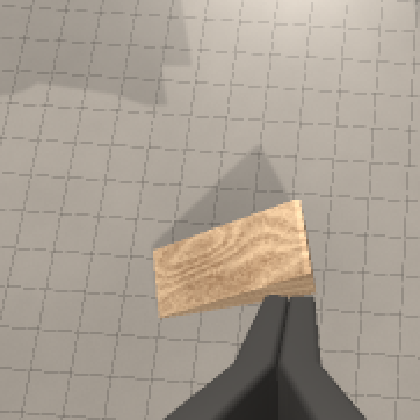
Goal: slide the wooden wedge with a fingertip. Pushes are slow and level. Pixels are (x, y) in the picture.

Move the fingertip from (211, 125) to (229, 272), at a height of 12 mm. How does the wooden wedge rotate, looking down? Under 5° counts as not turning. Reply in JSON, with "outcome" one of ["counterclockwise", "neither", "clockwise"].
{"outcome": "counterclockwise"}
